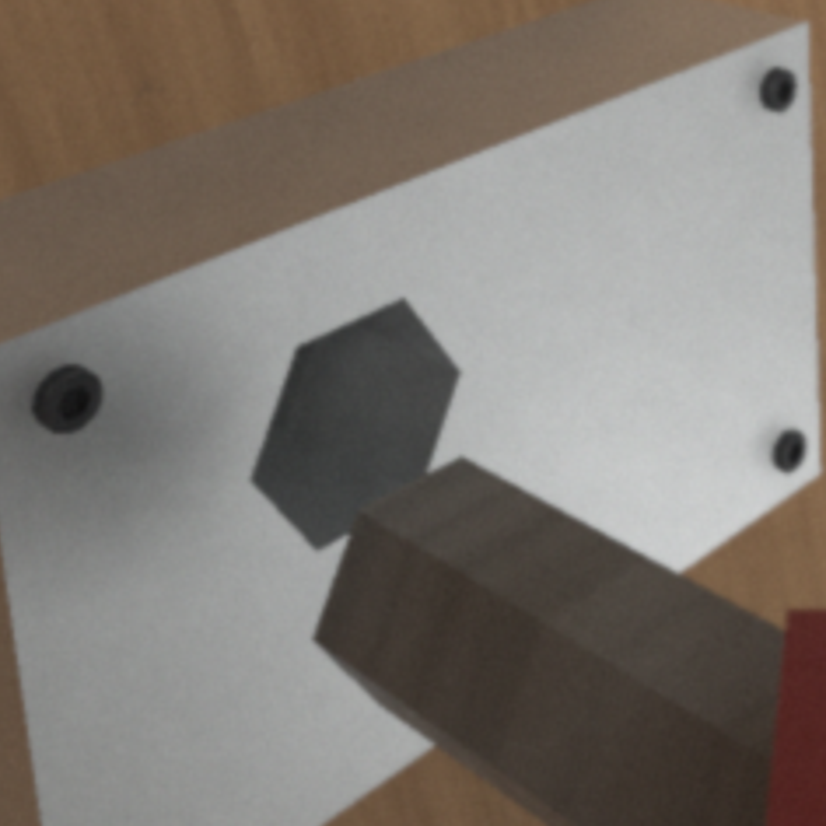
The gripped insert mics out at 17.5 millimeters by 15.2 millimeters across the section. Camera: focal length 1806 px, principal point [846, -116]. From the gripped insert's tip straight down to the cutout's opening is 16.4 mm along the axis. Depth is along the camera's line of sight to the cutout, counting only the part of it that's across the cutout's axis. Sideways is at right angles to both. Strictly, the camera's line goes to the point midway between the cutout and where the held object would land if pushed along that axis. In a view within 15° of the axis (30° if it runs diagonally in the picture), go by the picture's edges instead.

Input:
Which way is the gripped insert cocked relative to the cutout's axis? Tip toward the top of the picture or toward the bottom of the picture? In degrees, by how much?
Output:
Up, 1.8 deg
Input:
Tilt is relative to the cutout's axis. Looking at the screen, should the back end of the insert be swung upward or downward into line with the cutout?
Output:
upward
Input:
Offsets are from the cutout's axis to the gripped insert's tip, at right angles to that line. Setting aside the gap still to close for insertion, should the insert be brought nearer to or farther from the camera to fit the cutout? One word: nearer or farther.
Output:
farther
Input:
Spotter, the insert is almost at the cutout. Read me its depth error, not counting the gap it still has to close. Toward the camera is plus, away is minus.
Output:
+3.2 mm
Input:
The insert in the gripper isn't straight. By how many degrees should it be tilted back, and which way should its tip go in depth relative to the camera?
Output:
1.9°, tip toward the camera
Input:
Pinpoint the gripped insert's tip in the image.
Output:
[419, 577]
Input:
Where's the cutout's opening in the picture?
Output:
[361, 423]
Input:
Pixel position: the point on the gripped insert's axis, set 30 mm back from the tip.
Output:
[721, 766]
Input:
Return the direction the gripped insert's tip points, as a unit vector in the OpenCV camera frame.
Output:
[-0.76, -0.13, 0.64]
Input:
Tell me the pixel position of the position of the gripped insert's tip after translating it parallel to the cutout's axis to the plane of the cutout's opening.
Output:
[281, 501]
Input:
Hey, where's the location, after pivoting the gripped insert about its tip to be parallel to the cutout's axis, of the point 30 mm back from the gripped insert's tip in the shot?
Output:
[736, 754]
